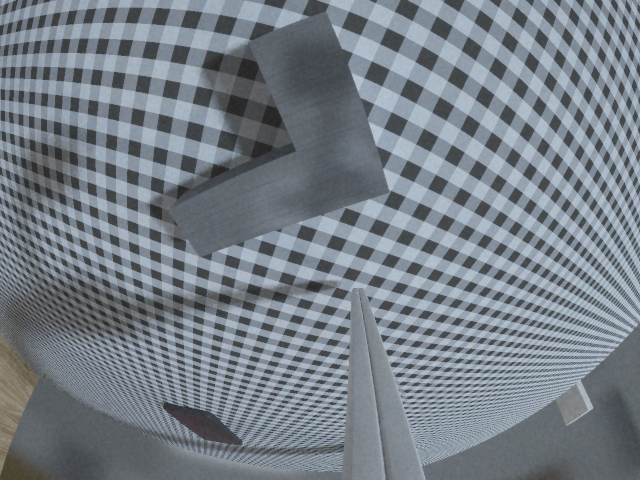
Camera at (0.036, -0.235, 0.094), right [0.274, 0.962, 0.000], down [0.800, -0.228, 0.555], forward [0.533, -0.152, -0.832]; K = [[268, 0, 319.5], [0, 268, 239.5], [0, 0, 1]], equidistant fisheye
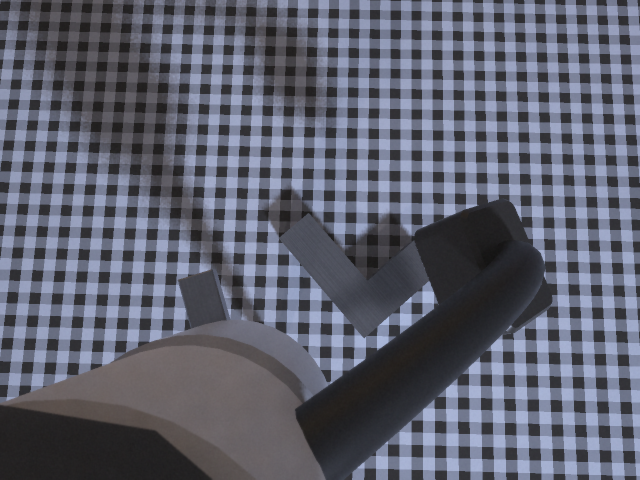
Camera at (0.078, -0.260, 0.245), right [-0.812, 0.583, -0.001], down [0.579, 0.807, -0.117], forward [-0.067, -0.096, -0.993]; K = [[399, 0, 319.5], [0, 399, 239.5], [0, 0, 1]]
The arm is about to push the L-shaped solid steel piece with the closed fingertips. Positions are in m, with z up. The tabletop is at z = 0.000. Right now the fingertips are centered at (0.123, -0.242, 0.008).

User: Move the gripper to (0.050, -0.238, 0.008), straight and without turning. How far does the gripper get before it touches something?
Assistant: About 0.043 m
